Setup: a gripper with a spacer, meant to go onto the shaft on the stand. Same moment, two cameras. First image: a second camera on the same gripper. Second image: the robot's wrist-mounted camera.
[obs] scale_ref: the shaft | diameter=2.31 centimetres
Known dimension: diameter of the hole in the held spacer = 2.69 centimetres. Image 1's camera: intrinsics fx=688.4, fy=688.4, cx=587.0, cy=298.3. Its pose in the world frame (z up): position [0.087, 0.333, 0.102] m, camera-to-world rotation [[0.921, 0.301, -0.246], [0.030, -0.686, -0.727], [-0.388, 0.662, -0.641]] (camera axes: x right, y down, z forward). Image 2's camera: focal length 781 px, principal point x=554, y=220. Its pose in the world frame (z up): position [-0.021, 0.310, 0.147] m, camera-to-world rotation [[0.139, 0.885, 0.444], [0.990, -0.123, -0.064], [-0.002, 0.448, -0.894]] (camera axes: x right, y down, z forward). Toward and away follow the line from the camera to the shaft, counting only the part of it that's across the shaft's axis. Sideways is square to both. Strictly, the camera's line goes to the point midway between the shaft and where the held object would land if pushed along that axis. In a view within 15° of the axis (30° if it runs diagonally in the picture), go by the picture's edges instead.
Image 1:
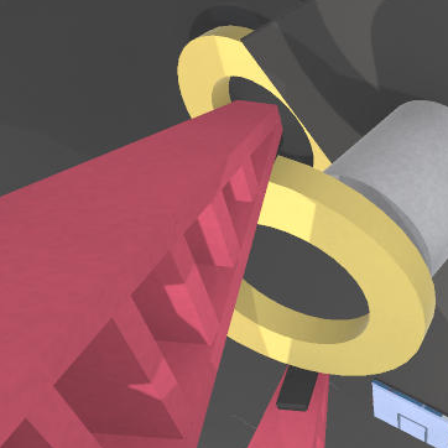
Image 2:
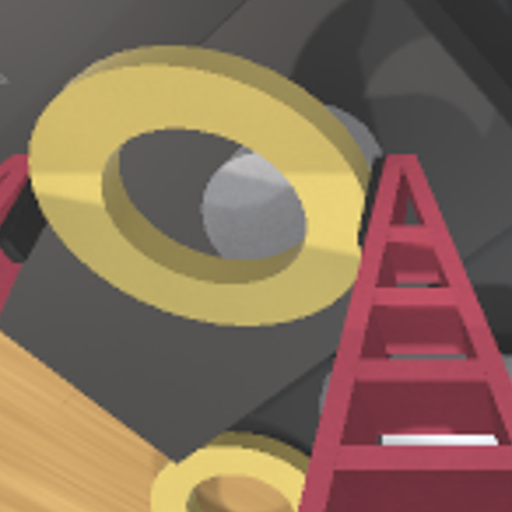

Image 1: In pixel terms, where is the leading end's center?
x=300, y=264
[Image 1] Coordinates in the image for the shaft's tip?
x=367, y=237
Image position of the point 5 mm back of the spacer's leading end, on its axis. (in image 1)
x=285, y=287
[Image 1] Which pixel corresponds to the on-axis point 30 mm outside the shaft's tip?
x=229, y=378
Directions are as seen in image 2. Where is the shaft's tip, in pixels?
x=279, y=222
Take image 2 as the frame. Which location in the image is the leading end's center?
x=219, y=189
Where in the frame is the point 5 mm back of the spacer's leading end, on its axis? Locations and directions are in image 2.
x=206, y=211
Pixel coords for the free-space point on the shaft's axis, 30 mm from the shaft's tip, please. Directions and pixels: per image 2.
x=199, y=336
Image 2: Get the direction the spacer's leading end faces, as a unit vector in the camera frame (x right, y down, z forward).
[0.00, -0.63, 0.78]
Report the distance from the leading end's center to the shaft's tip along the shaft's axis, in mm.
6.3
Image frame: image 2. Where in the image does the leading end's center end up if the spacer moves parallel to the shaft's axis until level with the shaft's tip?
x=235, y=171
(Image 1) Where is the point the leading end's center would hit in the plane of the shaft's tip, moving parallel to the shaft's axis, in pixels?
x=325, y=240
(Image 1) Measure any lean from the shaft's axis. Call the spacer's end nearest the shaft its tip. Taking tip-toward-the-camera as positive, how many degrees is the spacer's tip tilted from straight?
-6.8 degrees
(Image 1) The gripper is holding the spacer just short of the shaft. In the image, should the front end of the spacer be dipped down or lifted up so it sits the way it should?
down
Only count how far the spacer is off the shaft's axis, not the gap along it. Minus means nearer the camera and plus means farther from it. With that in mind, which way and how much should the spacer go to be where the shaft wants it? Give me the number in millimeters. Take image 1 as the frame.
-8.9 mm
